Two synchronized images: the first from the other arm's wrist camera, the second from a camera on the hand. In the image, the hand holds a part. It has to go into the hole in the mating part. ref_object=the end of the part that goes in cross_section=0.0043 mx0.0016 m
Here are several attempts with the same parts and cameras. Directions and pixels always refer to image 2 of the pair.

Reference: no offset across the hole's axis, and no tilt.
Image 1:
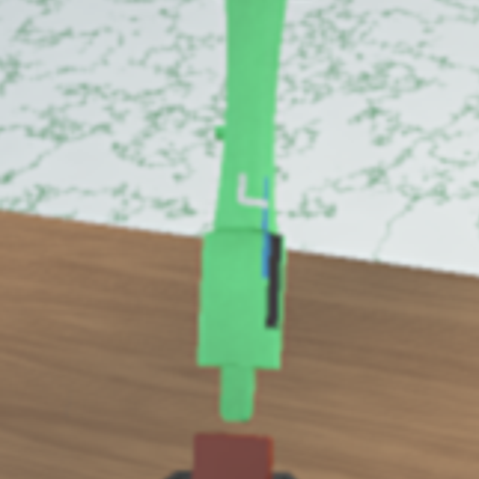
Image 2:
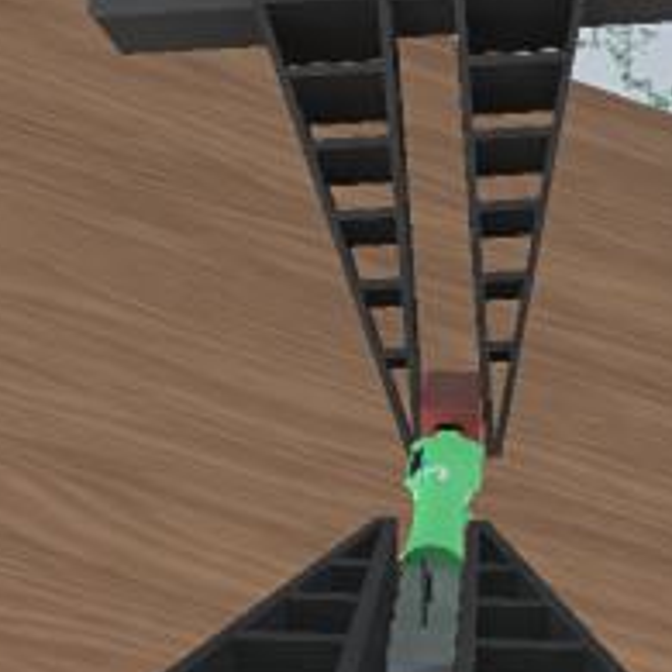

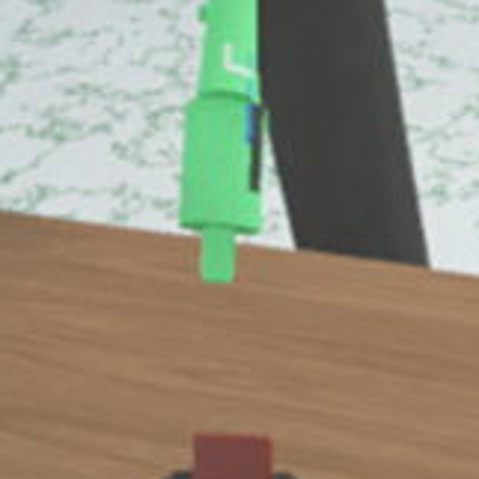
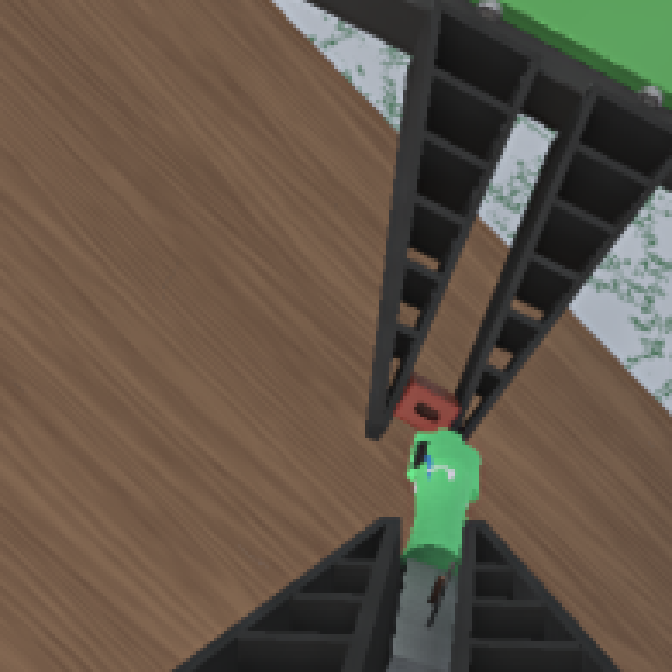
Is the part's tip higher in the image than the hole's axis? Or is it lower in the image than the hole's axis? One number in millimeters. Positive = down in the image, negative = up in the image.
+1.3

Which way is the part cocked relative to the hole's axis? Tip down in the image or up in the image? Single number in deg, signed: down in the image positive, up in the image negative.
-10

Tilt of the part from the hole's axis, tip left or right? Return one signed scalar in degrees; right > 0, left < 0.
+4

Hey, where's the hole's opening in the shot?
(427, 412)

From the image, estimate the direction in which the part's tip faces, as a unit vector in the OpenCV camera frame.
[-0.02, -0.43, 0.90]

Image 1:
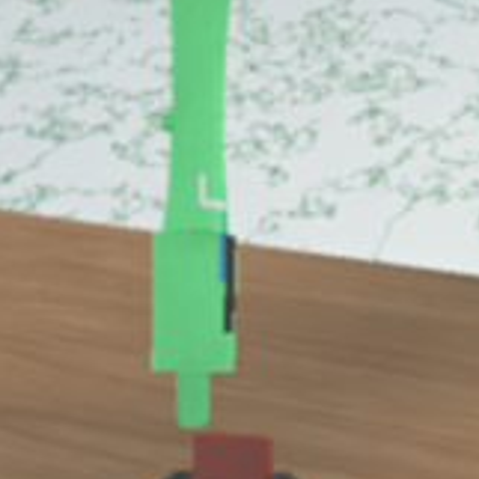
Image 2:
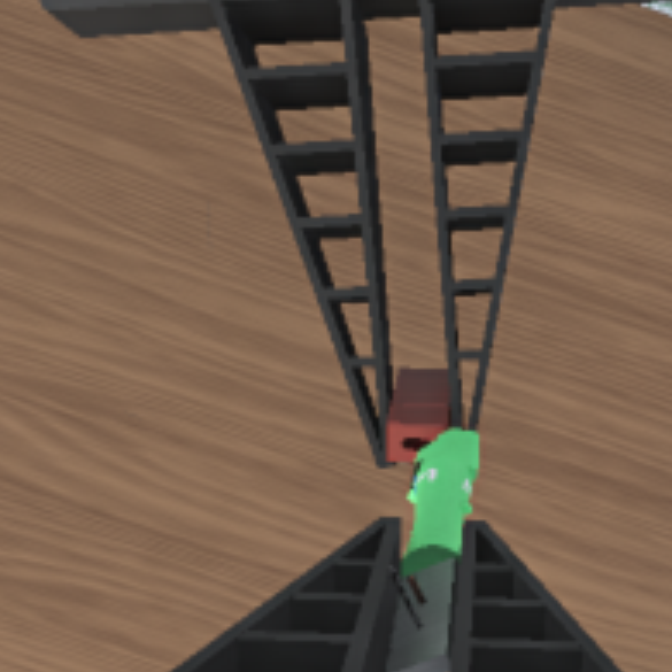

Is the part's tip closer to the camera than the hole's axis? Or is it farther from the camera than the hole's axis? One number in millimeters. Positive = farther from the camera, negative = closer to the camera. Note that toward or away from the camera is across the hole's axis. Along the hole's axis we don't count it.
-3.0

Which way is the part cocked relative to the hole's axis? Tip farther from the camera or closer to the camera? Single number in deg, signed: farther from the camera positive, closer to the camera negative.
+7

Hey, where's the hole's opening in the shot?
(416, 444)

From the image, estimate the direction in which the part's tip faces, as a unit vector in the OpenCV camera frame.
[-0.02, -0.43, 0.90]
